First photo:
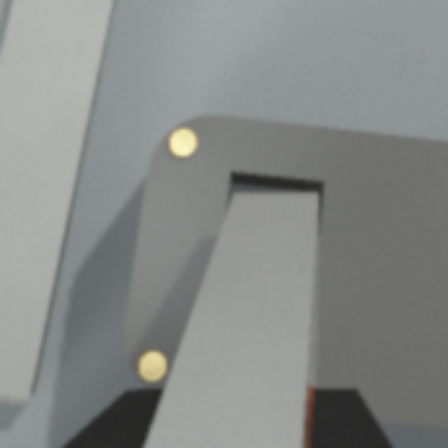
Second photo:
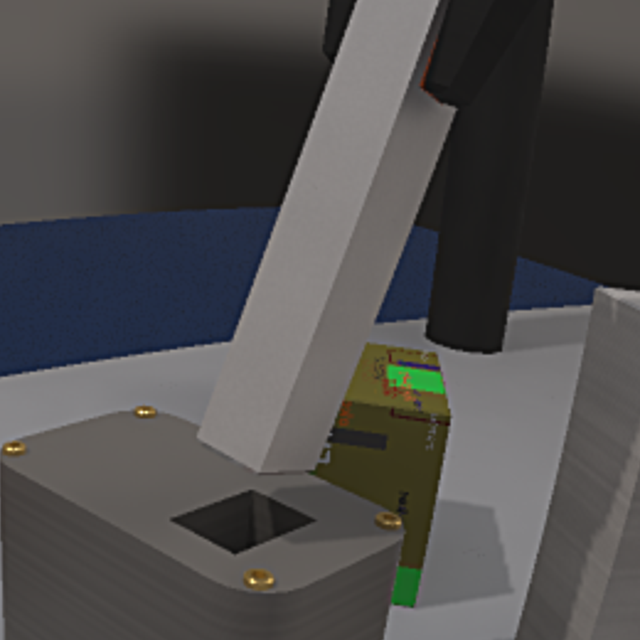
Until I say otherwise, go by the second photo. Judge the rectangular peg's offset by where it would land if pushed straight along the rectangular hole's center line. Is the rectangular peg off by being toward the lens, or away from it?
Away from the lens, 1 mm.

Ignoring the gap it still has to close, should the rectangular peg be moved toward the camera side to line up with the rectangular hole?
Yes

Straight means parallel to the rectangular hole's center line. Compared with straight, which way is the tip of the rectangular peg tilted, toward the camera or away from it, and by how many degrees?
Toward the camera, 8°

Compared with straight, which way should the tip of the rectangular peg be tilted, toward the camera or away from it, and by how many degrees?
Away from the camera, 8°

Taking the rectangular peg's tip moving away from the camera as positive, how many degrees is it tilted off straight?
-8°

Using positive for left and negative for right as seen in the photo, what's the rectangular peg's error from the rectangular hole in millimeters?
-1 mm

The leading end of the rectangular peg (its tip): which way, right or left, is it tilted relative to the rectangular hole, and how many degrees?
Left, 15°

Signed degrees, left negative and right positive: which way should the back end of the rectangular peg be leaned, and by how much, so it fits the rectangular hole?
-15°

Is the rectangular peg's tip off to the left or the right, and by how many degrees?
The left, 15°
